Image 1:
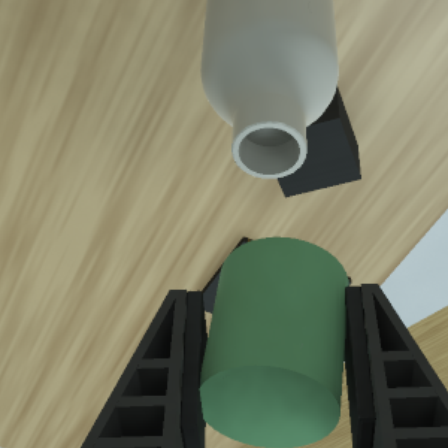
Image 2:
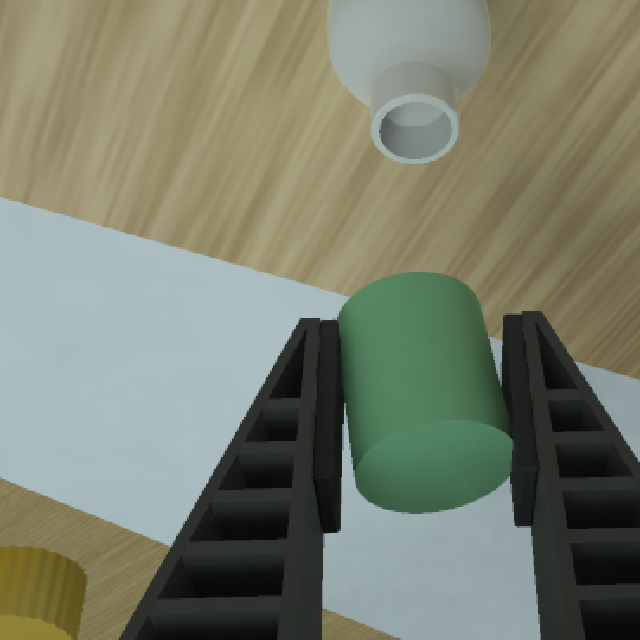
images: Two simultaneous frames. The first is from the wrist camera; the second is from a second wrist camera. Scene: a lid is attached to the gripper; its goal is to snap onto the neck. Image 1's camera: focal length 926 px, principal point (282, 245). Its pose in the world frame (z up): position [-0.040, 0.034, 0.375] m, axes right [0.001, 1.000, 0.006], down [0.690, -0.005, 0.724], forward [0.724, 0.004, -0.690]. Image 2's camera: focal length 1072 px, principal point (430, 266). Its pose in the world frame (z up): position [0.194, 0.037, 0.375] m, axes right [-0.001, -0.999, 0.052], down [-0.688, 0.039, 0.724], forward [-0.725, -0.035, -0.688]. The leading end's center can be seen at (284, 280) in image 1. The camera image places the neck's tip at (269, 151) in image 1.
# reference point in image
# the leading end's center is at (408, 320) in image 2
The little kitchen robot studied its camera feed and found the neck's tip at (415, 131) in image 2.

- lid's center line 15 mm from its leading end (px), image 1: (275, 352)
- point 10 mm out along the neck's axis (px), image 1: (269, 186)
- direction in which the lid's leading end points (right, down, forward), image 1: [0.10, -0.72, 0.69]
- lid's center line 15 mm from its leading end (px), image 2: (424, 404)
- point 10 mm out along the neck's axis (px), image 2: (418, 171)
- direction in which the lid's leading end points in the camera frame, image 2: [-0.16, -0.72, 0.68]
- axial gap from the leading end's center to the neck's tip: 37.8 mm
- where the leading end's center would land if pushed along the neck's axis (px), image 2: (400, 151)
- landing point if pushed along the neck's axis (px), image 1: (283, 134)
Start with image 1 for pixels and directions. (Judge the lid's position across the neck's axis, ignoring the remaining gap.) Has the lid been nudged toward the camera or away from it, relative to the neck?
Toward it
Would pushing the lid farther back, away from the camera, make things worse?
No
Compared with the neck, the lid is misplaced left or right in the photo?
Right
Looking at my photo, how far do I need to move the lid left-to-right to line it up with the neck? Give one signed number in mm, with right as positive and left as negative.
-2.7 mm
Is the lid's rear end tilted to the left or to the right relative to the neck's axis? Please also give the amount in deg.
left, 6°
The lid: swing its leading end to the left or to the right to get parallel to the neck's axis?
left
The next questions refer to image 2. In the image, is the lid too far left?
Yes
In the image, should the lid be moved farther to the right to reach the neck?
Yes
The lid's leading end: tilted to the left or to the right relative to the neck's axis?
left
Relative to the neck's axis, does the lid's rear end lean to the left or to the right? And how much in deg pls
right, 6°
